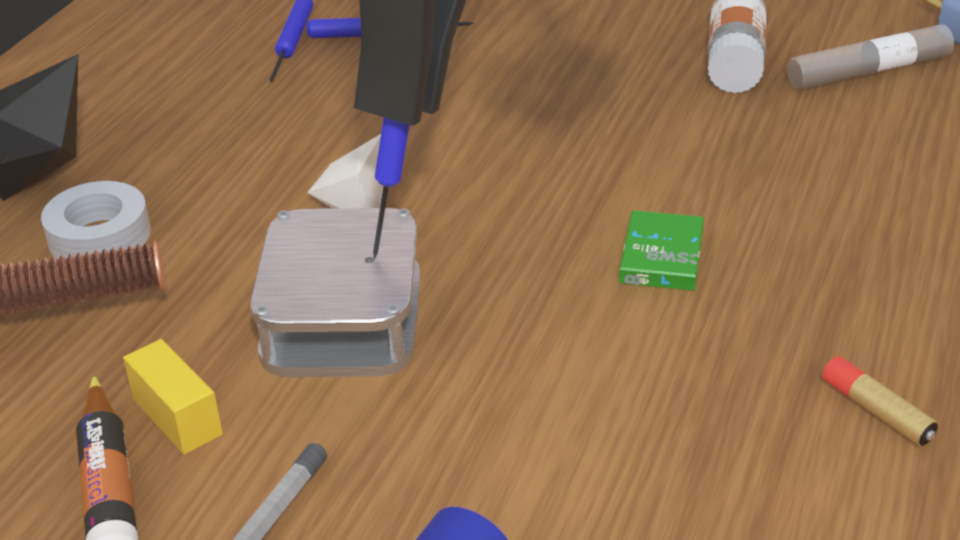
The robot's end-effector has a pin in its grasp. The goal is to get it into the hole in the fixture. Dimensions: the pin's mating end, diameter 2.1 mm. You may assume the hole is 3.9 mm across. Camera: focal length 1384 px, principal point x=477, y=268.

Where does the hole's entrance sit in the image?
x=369, y=260
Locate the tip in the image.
x=374, y=259
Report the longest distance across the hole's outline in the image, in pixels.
10 px
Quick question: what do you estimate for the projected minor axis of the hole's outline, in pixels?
6 px
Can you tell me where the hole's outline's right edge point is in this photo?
x=374, y=259
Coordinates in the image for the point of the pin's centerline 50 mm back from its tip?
x=394, y=137
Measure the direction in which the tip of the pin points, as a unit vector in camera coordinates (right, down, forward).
[-0.18, 0.89, 0.41]
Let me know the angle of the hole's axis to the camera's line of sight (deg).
53 degrees
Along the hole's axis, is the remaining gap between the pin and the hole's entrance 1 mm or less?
Yes
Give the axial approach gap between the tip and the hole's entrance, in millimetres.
0.2 mm
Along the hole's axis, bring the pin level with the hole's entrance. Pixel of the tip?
x=374, y=259
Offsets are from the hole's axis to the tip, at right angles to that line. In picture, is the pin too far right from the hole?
Yes
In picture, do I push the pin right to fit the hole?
No
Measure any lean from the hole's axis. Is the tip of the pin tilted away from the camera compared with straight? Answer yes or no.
no
